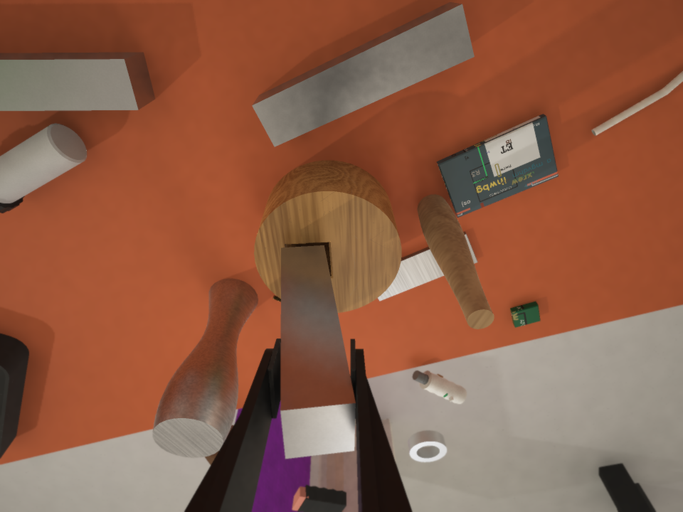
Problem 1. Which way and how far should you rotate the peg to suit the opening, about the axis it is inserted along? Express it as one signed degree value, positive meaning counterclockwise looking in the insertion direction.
+3°
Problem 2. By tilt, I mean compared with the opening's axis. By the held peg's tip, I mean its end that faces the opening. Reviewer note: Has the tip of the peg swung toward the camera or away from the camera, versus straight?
The tip has swung 6° away from the camera.
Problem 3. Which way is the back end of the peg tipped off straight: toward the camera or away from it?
The back end is tipped toward the camera.
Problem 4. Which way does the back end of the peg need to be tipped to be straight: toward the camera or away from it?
The back end needs to be tipped away from the camera.
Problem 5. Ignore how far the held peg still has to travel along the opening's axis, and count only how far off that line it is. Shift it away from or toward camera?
Away
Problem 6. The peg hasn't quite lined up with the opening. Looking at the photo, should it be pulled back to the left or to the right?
It should be pulled back to the right.
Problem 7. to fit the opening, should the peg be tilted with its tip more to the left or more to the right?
right
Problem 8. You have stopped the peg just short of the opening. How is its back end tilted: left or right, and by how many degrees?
Right, 6°
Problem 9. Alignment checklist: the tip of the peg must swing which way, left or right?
right
